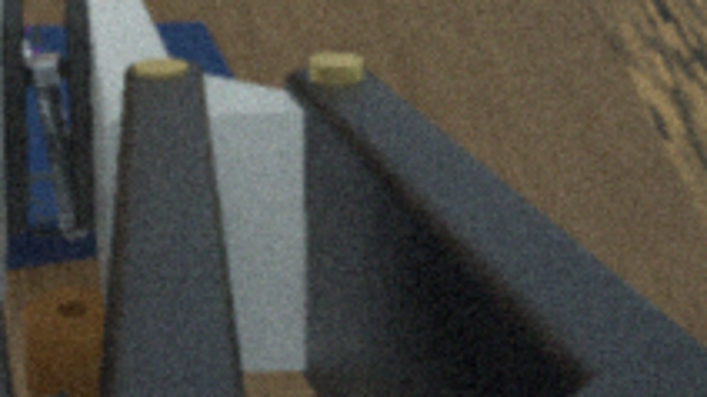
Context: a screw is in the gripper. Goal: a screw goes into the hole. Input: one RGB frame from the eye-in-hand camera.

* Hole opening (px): (72, 309)
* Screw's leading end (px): (74, 233)
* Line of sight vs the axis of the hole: 60 degrees
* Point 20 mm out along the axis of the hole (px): (67, 151)
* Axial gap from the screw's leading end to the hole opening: 9 mm
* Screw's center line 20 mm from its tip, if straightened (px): (70, 71)
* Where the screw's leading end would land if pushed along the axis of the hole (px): (76, 305)
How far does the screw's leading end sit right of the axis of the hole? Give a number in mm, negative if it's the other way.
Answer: 1
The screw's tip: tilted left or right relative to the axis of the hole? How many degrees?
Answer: Right, 9 degrees
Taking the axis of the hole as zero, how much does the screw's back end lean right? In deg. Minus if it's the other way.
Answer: -9
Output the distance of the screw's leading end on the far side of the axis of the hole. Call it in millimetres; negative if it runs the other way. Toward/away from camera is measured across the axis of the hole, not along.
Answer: 1
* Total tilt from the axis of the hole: 11 degrees
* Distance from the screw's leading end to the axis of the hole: 1 mm
